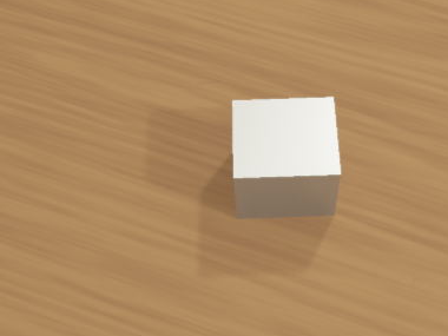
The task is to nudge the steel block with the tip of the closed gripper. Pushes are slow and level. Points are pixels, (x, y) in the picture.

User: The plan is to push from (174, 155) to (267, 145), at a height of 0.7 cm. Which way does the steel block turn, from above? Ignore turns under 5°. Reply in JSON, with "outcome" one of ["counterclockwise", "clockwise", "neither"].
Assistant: {"outcome": "clockwise"}
